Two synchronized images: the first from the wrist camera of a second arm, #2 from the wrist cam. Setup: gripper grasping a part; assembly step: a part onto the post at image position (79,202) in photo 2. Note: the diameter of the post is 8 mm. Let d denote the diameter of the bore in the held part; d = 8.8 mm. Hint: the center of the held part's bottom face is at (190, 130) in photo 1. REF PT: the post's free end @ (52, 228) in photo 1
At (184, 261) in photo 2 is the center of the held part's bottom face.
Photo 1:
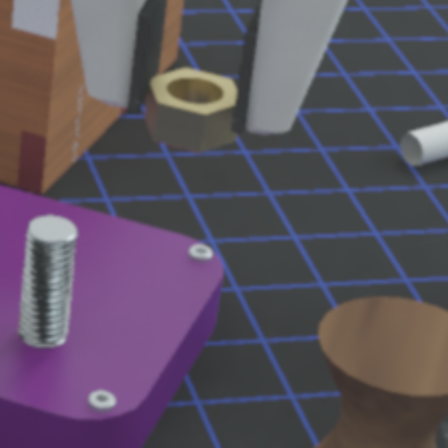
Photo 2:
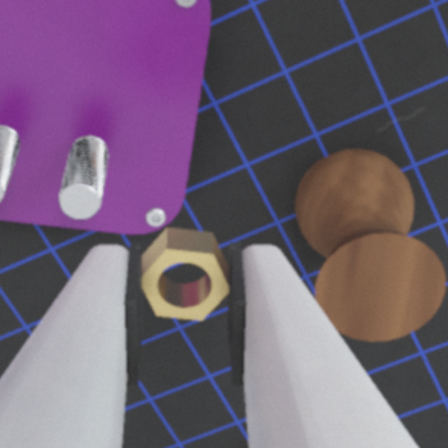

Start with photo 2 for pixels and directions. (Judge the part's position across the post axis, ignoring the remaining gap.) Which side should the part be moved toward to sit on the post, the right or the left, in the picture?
left

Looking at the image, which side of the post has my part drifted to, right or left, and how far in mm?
Right, 19.3 mm

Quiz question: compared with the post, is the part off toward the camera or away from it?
Toward it

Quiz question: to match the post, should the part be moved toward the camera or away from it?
Away from it
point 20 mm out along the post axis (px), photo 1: (62, 116)
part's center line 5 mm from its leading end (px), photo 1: (193, 101)
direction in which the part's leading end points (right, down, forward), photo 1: [-0.08, 0.86, 0.50]
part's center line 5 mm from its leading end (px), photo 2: (184, 279)
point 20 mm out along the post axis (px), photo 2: (67, 262)
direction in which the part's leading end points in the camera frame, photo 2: [0.00, -0.43, 0.90]
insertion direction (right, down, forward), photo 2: [0.00, -0.43, 0.90]
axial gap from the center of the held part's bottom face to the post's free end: 0.0213 m
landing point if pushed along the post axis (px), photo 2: (184, 197)
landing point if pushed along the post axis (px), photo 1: (174, 249)

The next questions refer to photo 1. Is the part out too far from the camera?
No
